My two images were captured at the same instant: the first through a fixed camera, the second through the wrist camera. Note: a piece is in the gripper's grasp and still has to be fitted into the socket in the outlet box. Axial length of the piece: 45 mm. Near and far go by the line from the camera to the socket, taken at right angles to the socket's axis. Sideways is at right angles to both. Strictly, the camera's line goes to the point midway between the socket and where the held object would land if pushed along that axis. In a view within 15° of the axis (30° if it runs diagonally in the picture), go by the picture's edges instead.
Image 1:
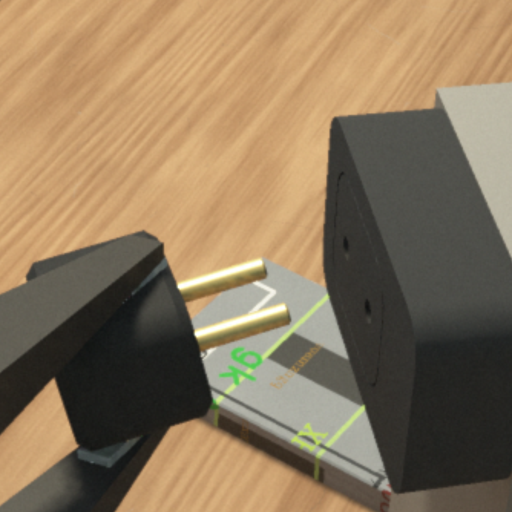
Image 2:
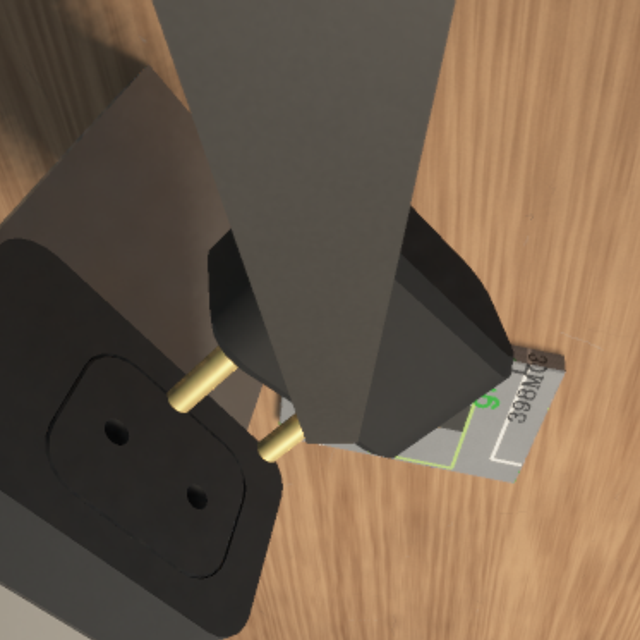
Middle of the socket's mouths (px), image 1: (356, 279)
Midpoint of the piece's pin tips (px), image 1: (276, 289)
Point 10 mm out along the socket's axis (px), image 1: (307, 284)
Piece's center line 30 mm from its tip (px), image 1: (127, 335)
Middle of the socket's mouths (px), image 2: (158, 465)
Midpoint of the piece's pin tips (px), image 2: (222, 429)
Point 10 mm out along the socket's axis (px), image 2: (195, 445)
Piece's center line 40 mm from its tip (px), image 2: (404, 277)
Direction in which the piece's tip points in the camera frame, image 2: [-0.74, 0.51, 0.45]
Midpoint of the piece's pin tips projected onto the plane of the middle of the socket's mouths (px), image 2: (161, 463)
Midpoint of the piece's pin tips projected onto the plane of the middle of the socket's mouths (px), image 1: (356, 281)

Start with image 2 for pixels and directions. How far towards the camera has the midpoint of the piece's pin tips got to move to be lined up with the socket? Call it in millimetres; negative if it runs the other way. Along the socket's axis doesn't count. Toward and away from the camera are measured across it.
+0.9

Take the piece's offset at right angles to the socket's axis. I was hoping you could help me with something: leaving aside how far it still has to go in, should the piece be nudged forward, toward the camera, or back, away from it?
forward

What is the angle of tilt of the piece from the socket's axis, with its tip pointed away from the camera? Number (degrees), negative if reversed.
-6

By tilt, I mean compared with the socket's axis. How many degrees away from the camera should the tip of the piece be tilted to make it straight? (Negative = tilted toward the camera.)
6°

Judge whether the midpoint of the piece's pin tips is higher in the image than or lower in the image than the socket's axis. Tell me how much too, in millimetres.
Higher, 0.1 mm

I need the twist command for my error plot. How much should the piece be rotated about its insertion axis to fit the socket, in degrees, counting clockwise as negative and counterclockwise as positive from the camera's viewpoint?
-13°

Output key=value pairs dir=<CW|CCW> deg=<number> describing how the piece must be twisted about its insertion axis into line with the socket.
dir=CW deg=13

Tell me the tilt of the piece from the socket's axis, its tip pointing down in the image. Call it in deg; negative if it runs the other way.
+9

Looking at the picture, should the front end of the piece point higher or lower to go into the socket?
higher

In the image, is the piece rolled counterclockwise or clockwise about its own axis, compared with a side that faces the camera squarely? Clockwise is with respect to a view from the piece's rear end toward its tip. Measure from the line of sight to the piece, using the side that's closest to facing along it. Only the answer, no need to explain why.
Counterclockwise

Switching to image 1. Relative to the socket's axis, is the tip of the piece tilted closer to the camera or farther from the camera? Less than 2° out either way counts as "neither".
Closer

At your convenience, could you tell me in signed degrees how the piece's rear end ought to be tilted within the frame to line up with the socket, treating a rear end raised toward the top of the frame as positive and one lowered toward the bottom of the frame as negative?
+11°

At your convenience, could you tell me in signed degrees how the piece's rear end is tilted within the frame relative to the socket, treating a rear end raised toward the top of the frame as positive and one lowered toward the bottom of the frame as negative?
-11°
